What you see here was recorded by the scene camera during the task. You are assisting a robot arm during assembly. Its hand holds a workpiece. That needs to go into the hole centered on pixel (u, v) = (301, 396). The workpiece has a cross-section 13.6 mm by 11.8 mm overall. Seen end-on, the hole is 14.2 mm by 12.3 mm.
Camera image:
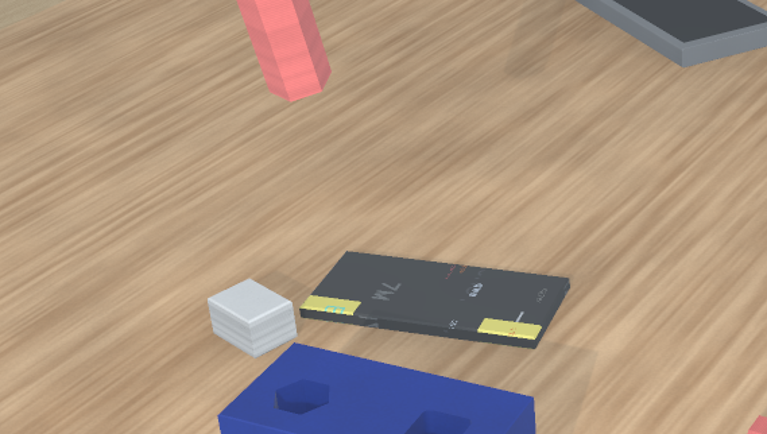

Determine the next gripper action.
Tilt the workpiece's rear end 9° right and 11° to the far side, pivoting on its tip. Roll it 19° counterclockwise, as seen from its rear end. Shift the workpiece 9.7 mm left and 11.2 mm to the near side. Then slide it straight in.

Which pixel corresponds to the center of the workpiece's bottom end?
x=300, y=81

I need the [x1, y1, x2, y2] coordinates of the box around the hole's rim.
[273, 379, 329, 413]

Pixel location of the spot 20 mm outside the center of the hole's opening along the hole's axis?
x=290, y=322

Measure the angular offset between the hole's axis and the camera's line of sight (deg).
56

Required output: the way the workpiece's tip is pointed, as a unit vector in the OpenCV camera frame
[0.16, 0.69, 0.70]

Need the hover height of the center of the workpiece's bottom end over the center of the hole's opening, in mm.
71.1

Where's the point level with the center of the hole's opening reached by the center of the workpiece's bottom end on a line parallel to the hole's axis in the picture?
x=340, y=363
